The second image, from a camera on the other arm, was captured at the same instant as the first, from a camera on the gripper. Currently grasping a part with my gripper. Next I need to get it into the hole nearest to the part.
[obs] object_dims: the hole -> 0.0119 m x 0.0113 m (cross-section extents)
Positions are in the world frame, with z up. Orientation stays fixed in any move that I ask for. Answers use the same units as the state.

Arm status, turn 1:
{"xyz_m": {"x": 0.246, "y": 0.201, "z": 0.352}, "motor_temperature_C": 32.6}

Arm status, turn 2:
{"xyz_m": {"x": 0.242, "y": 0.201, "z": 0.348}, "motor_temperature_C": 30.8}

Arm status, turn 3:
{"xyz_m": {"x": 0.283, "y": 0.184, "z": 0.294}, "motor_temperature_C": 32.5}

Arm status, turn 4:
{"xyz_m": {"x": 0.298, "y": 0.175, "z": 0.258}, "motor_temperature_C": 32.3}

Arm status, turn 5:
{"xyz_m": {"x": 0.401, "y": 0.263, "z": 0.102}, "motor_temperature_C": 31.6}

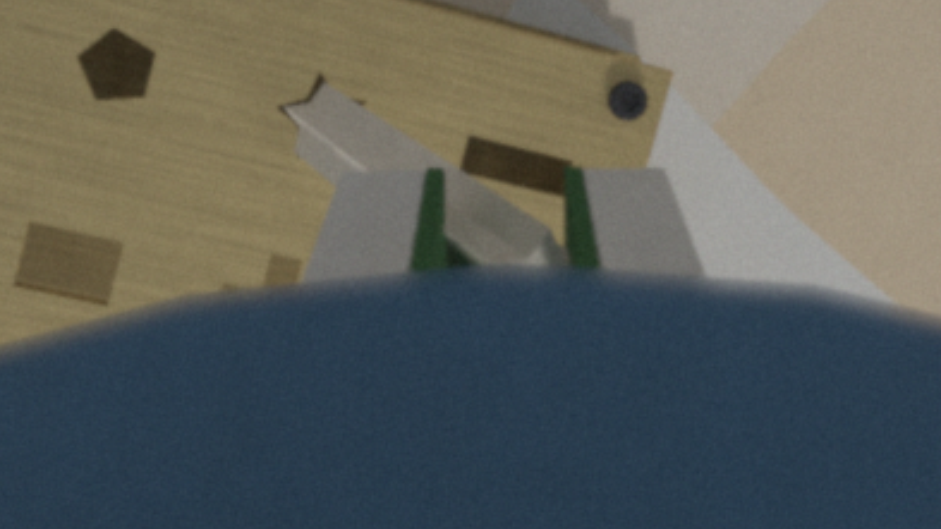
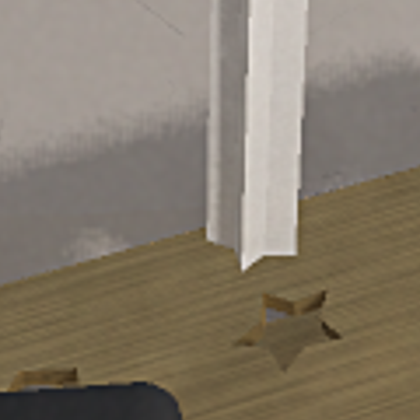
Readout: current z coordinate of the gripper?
0.102
